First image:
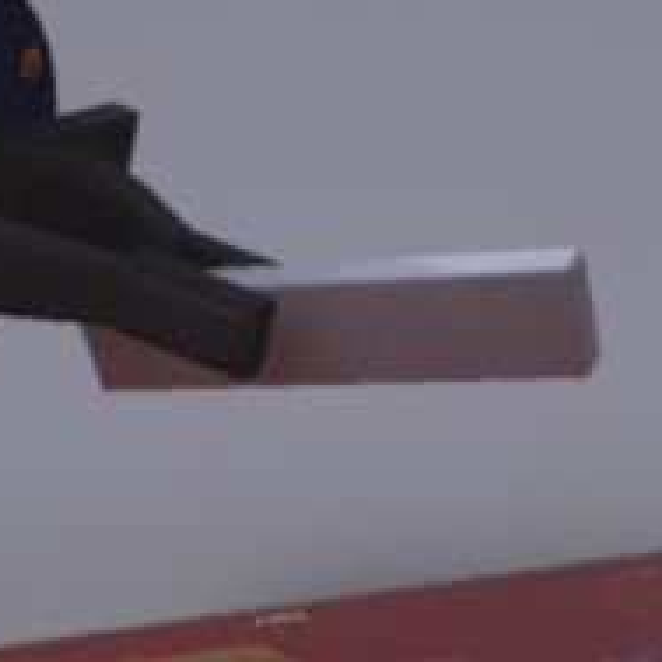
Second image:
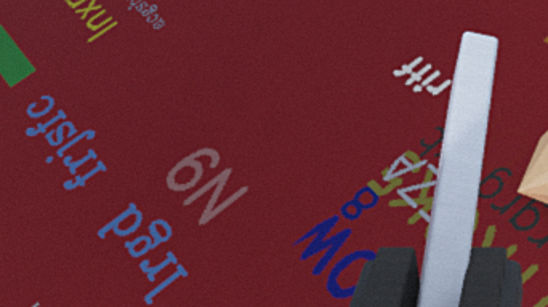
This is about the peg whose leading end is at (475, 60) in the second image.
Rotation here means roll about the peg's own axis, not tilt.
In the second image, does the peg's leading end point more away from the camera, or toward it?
Away
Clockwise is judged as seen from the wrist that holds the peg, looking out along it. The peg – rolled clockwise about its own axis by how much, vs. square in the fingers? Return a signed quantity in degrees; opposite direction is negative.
16
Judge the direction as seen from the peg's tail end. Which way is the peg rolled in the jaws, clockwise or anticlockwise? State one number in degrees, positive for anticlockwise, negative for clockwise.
-16
